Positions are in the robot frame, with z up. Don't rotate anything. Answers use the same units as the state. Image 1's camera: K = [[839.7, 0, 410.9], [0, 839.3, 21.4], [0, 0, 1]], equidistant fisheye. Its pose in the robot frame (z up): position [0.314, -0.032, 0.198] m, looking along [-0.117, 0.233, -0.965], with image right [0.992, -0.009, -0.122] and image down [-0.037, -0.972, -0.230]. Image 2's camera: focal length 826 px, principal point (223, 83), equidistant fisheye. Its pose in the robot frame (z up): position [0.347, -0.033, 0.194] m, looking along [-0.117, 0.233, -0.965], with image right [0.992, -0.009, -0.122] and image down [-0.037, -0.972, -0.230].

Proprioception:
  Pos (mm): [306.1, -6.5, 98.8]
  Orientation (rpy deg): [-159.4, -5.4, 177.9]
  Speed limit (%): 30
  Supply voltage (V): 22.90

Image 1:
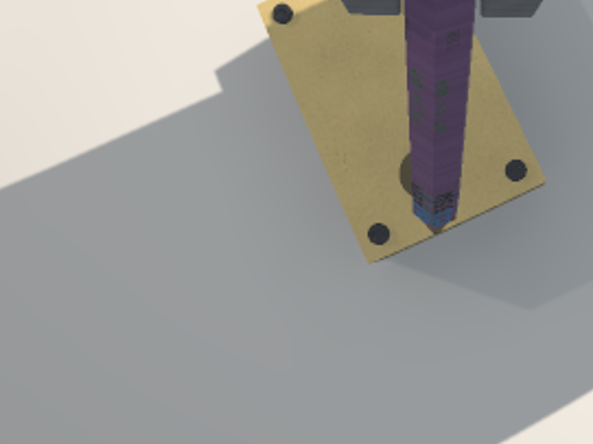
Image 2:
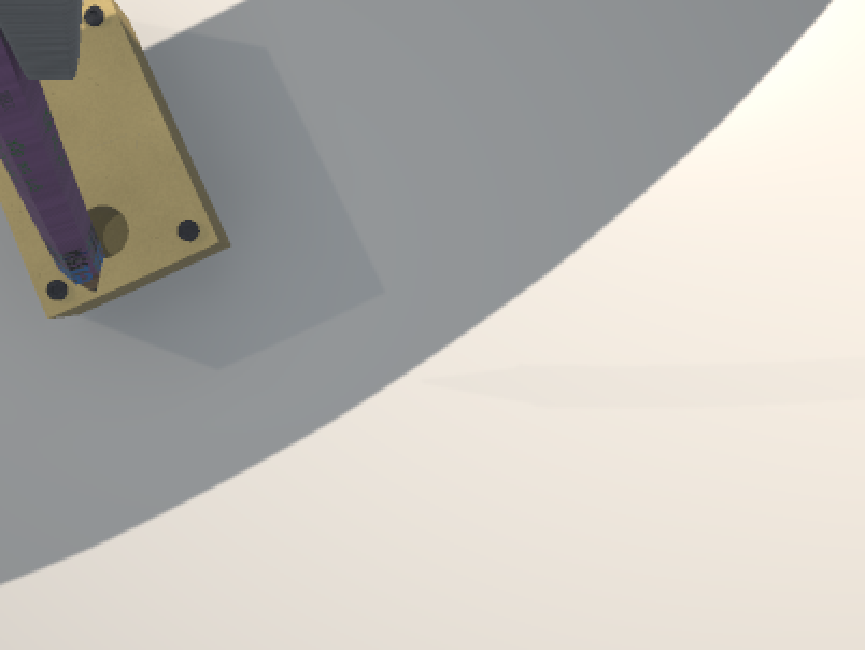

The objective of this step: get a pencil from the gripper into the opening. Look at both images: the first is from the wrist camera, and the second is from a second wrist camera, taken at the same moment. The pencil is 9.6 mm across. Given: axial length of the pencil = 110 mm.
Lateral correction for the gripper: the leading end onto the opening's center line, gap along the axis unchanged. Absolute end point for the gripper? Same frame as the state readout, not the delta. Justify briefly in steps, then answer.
Now at [306.1, -6.5, 98.8]
Move by [-4.1, 14.0, 0.0]
x: 306.1 - 4.1 = 302.0
y: -6.5 + 14.0 = 7.5
z: 98.8 + 0.0 = 98.8
=> [302.0, 7.5, 98.8]
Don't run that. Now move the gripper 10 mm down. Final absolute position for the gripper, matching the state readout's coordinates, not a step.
[306.1, -6.5, 88.8]
